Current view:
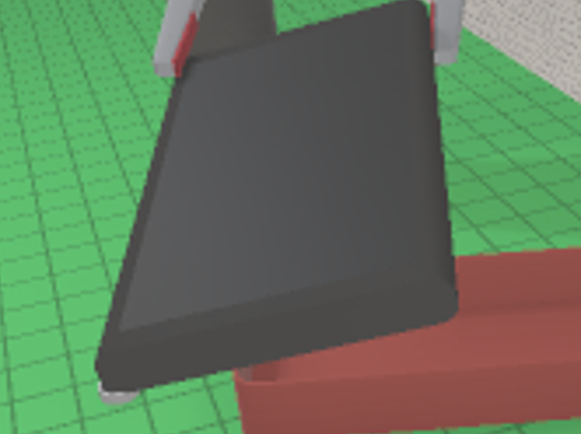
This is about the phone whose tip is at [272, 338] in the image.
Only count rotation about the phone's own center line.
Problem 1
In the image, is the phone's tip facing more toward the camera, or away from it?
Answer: Toward

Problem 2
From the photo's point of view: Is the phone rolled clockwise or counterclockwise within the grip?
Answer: Counterclockwise
